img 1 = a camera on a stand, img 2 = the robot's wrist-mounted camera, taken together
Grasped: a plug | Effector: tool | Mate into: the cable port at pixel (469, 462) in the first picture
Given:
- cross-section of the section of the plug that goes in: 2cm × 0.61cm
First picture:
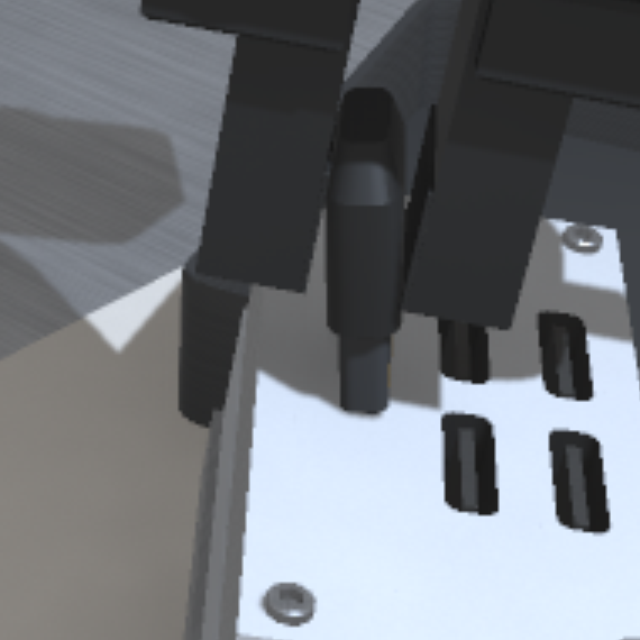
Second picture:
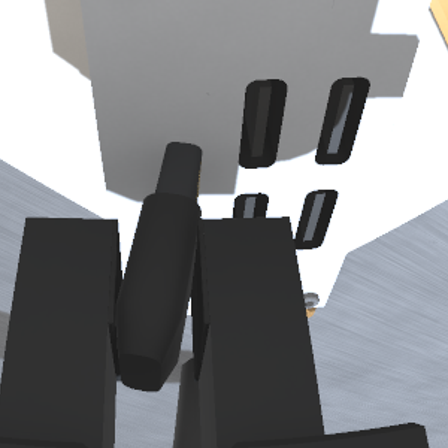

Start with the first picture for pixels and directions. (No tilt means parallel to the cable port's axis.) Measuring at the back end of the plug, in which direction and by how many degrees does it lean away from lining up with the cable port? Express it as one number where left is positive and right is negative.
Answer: +11°
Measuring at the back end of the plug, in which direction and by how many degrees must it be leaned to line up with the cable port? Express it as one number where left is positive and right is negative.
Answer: -11°
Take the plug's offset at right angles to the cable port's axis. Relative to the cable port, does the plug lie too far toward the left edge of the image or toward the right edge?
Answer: It lies too far toward the left edge.
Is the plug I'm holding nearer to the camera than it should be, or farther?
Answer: It's farther than it should be.
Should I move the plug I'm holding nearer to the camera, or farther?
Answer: I should move it nearer.
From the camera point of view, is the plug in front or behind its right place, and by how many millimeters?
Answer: Behind, 13.3 mm
